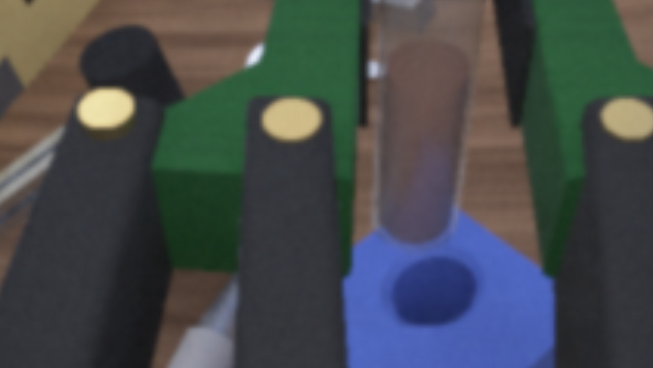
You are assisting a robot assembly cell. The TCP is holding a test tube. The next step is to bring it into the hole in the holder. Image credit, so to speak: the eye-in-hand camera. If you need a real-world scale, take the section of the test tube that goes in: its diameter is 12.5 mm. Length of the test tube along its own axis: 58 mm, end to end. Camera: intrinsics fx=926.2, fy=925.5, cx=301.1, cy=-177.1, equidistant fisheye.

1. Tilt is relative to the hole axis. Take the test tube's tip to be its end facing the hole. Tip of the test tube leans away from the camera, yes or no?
Yes

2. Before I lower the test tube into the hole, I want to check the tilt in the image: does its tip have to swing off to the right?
Yes

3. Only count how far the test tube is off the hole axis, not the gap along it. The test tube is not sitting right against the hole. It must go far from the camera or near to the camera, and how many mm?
Near to the camera, by 2.5 mm.
